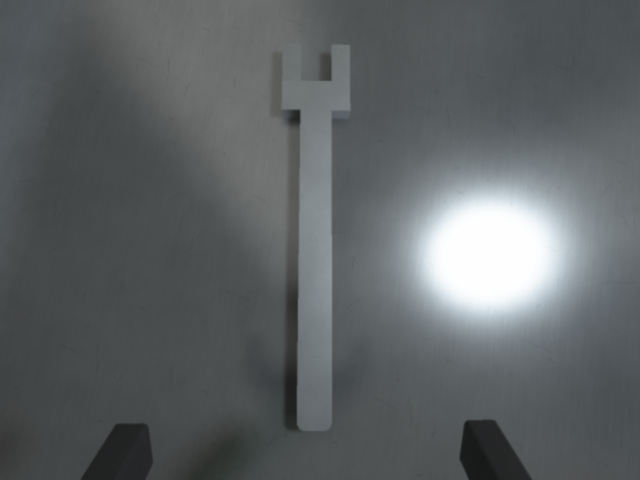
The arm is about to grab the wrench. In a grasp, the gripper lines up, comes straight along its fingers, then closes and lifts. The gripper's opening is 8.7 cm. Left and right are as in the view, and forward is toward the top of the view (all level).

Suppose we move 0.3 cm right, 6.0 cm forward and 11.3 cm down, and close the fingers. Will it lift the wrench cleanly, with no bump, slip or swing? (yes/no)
yes

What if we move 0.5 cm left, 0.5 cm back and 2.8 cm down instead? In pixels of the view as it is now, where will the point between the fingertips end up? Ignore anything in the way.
[295, 427]

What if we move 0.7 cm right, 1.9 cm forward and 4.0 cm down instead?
[325, 353]
